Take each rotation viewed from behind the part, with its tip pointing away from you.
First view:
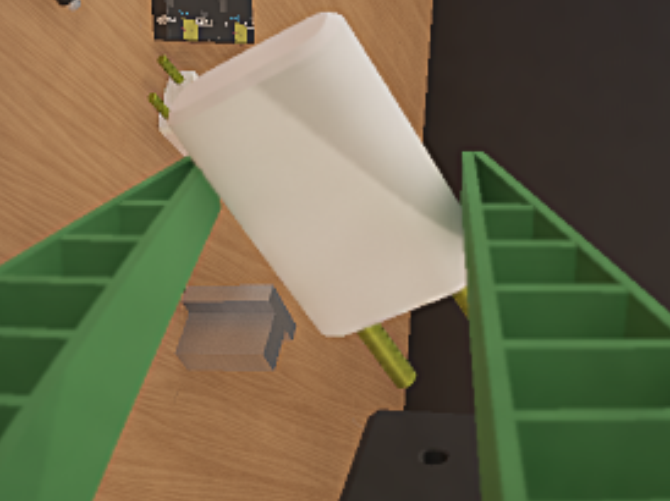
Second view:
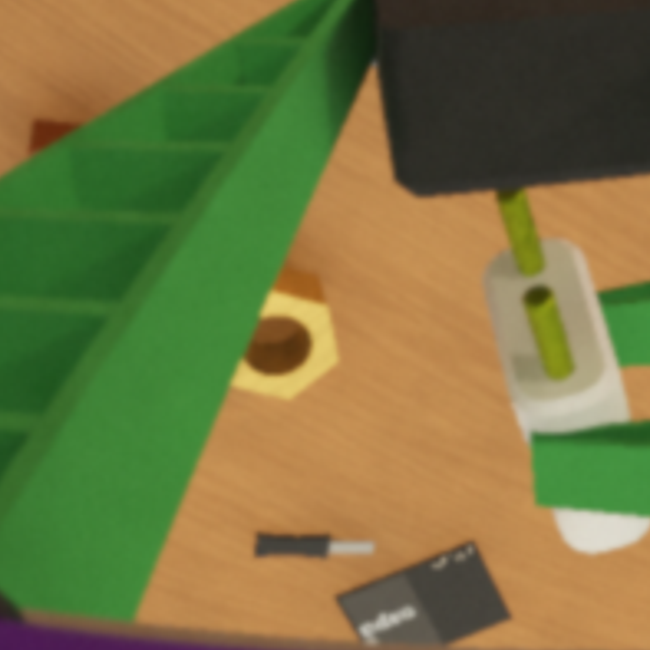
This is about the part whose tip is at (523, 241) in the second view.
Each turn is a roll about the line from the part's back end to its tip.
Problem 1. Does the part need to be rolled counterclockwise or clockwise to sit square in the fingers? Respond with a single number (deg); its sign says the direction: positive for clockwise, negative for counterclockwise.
-5

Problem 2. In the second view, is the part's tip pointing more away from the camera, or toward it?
toward

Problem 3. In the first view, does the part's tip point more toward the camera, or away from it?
away

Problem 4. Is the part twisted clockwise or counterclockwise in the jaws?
clockwise
